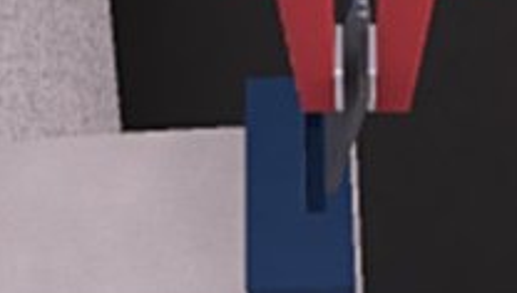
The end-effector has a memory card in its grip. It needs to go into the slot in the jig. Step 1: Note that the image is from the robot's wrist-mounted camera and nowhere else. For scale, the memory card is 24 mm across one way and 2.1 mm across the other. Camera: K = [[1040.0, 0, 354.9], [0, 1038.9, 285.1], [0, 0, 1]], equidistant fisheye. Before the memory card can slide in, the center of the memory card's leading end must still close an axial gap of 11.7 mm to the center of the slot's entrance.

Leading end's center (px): (331, 139)
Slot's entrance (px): (313, 153)
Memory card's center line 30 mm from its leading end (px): (361, 46)
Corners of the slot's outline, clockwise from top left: (303, 100), (321, 99), (324, 209), (306, 210)
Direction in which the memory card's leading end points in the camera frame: [-0.19, 0.42, 0.89]
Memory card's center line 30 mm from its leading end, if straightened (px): (327, 59)
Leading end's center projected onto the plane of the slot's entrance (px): (332, 166)
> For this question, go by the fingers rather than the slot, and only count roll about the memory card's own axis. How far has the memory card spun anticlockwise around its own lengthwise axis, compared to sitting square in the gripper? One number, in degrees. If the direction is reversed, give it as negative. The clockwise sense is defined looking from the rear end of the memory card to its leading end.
1
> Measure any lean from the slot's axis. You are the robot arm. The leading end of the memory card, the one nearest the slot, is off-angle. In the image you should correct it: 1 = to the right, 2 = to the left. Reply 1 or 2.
1
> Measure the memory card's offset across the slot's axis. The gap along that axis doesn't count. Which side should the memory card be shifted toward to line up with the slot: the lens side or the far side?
the far side
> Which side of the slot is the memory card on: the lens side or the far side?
the lens side
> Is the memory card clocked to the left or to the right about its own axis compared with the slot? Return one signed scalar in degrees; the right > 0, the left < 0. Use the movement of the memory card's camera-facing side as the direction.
-2
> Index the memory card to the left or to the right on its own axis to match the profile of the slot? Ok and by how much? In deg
Right, 2 deg
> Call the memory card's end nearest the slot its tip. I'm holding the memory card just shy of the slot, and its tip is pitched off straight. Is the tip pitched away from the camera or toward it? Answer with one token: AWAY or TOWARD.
TOWARD
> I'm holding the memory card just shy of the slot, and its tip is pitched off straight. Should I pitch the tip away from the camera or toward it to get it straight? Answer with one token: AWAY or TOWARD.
AWAY
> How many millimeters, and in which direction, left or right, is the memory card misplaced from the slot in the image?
3.6 mm, right
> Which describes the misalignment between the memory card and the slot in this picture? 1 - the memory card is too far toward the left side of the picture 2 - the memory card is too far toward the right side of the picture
2
